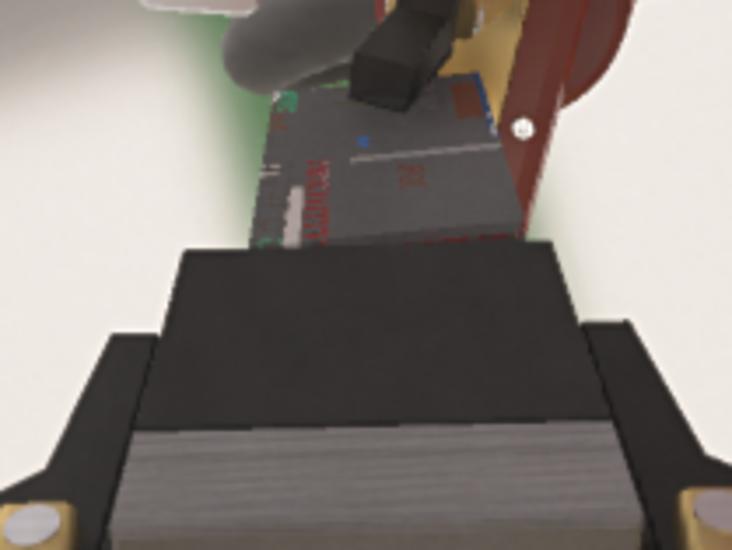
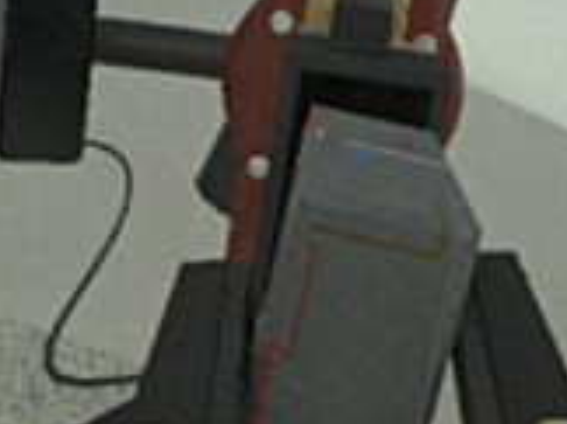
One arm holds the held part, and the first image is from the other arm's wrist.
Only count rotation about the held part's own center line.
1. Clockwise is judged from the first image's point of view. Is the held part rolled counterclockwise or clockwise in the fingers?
Counterclockwise
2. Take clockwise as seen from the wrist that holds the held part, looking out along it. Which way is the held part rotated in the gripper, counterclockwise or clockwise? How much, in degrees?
16 degrees clockwise
